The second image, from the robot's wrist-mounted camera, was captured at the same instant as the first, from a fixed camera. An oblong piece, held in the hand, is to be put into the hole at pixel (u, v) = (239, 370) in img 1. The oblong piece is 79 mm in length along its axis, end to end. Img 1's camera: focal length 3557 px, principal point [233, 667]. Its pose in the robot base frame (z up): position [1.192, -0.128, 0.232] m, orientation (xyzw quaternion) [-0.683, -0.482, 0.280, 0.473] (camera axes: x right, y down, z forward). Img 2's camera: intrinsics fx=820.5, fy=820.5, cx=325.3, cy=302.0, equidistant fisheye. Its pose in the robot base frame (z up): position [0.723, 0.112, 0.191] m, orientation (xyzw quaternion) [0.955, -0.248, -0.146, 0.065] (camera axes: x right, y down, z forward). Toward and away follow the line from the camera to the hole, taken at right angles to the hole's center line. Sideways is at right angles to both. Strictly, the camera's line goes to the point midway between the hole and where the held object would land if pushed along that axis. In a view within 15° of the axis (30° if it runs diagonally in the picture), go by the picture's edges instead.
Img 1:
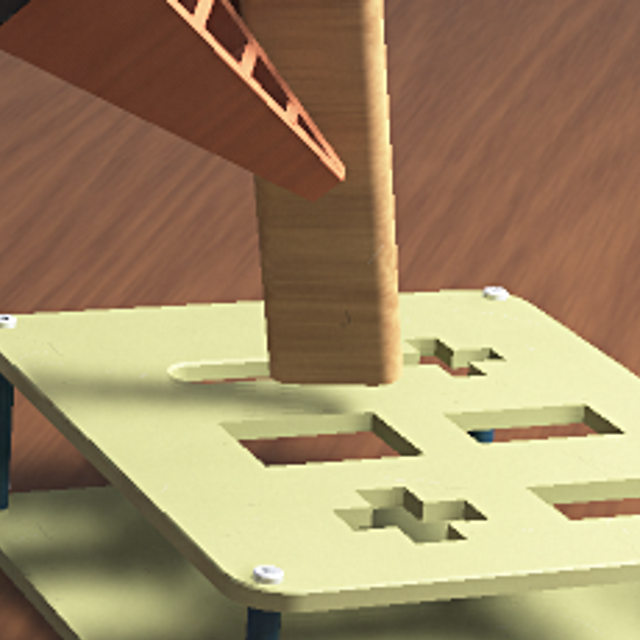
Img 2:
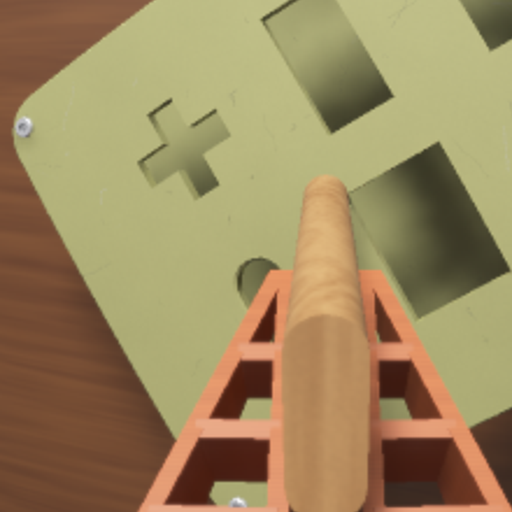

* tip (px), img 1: [336, 372]
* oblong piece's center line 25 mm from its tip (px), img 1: [327, 241]
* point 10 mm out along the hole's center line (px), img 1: [243, 314]
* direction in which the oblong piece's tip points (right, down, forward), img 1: [0.08, 0.80, 0.59]
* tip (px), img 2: [325, 234]
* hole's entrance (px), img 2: [277, 316]
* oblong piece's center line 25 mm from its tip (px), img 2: [325, 270]
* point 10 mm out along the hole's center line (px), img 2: [261, 327]
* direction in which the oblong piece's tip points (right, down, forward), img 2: [0.00, -0.31, 0.95]
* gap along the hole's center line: 5.4 mm
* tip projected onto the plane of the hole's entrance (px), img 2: [332, 230]
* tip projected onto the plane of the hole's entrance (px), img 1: [333, 402]
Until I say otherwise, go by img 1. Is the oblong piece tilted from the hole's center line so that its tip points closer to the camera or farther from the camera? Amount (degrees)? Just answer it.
13.6° farther
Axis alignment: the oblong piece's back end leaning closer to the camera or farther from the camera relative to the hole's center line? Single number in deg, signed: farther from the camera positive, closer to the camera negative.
-13.6
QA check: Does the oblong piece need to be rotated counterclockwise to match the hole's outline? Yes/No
Yes
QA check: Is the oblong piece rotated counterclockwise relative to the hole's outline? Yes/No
No
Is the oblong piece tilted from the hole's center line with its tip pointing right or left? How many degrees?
7.8° right
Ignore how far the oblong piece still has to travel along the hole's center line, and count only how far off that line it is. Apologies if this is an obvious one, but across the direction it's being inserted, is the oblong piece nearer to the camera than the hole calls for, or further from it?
nearer
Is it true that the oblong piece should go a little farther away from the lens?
Yes
